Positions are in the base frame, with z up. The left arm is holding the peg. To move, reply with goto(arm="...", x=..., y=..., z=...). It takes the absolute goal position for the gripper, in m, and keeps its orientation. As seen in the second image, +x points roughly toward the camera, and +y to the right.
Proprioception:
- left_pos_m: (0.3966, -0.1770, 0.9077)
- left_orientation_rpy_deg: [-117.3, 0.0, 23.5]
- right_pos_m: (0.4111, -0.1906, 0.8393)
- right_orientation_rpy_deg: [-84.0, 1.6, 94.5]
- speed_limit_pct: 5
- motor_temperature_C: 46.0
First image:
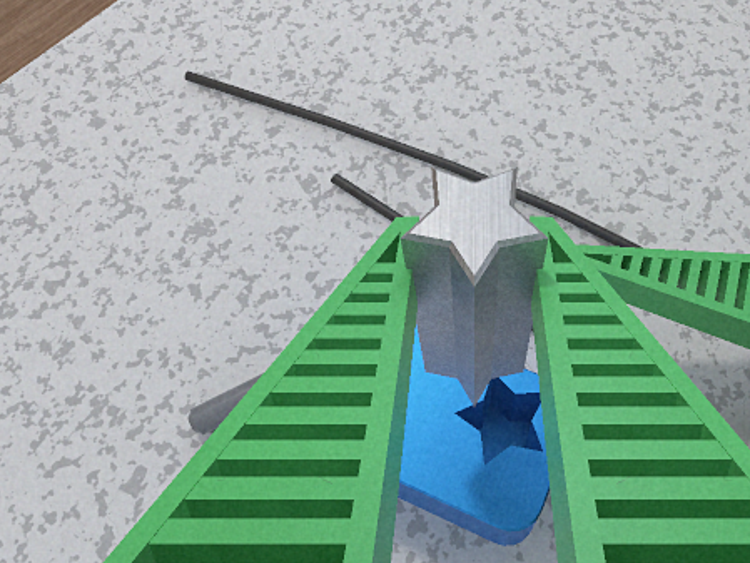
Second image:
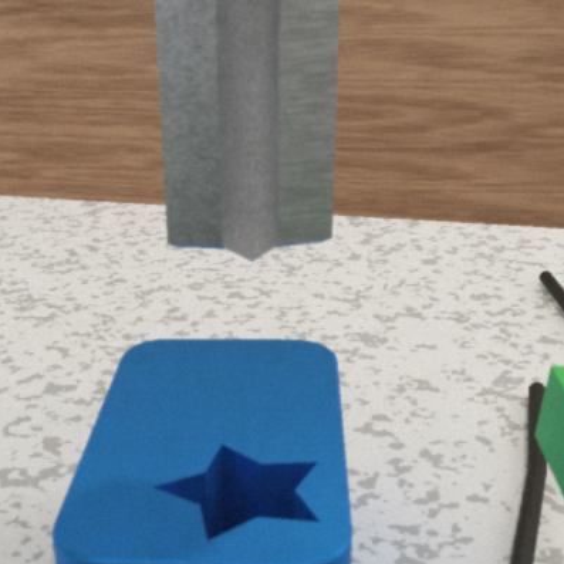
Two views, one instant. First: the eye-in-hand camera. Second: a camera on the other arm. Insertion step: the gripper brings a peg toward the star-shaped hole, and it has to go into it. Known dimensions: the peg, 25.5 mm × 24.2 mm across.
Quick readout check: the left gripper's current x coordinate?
0.3966 m
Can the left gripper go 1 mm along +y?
goto(arm="left", x=0.3966, y=-0.1760, z=0.9077)
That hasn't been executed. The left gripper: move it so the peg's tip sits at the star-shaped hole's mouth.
goto(arm="left", x=0.4071, y=-0.1778, z=0.8673)
